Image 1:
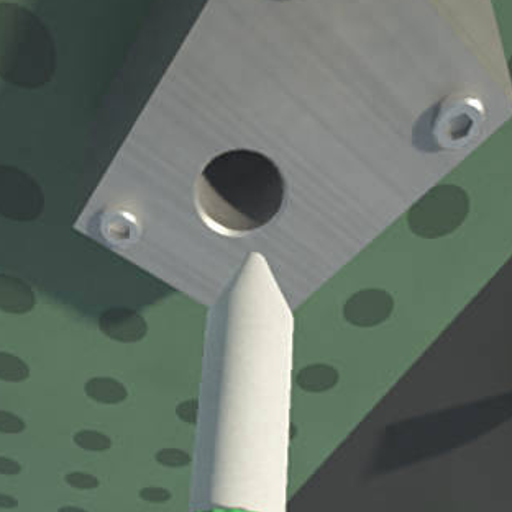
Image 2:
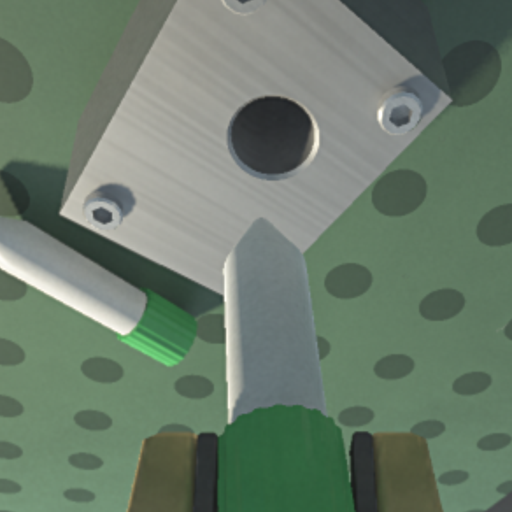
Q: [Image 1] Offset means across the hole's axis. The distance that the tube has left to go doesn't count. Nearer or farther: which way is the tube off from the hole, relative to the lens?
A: Nearer
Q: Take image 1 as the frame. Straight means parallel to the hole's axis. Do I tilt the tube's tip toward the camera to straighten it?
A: No.
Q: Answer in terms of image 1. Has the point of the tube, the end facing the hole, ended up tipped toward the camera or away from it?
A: Toward the camera
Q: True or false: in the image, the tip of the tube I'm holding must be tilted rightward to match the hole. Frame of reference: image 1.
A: False
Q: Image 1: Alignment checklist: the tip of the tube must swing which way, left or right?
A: left
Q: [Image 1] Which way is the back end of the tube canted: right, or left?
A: It's canted left.
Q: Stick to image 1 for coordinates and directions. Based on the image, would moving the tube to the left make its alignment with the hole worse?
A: No
